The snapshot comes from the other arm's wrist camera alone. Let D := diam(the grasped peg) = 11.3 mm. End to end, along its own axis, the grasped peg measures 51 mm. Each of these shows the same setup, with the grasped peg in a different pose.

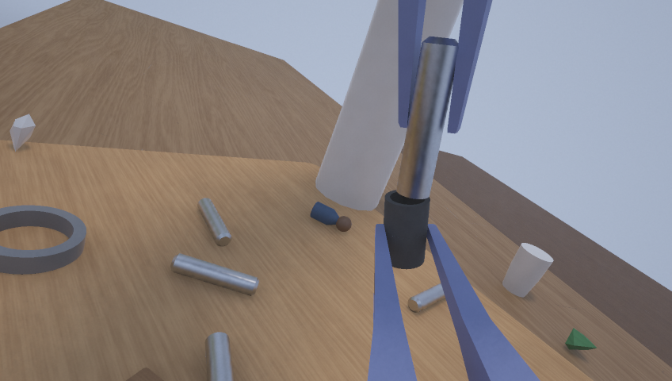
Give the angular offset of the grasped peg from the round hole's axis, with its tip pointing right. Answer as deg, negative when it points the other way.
-6
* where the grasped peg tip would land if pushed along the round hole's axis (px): (411, 198)
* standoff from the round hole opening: 0.5 mm

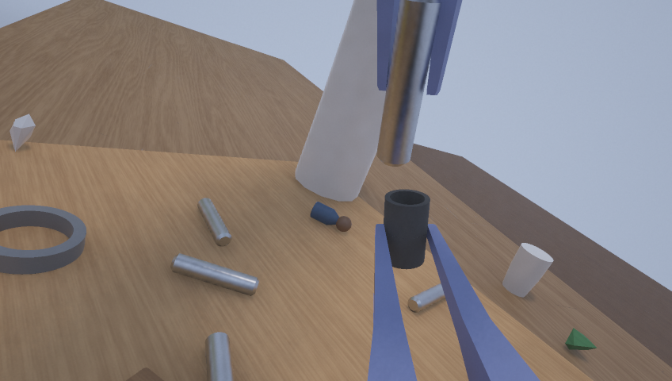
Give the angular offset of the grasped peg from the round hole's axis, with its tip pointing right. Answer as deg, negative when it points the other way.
-6
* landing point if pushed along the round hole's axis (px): (390, 195)
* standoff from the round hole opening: 12.6 mm

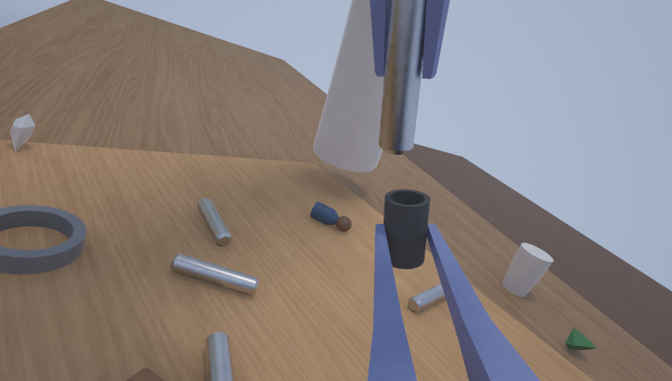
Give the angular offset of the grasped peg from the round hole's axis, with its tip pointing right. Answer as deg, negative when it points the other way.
-2
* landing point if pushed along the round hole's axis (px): (392, 197)
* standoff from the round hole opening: 16.6 mm

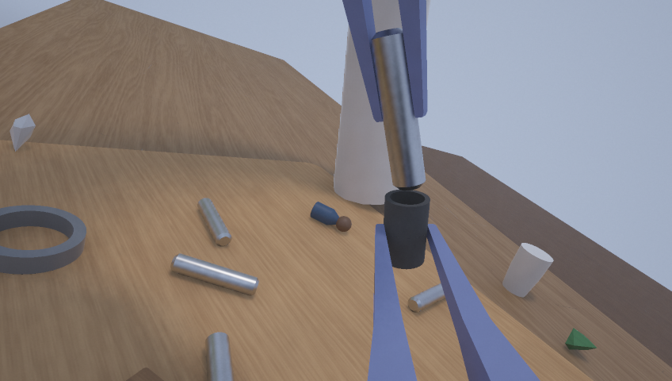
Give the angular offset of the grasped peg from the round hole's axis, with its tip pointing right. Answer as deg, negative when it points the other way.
11
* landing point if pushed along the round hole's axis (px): (409, 195)
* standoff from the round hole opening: 3.3 mm

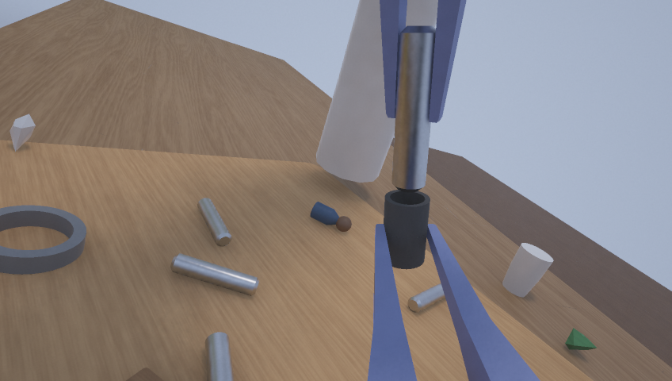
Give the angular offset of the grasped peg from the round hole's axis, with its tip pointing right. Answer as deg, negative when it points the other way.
0
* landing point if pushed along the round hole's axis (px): (407, 197)
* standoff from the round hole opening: 3.5 mm
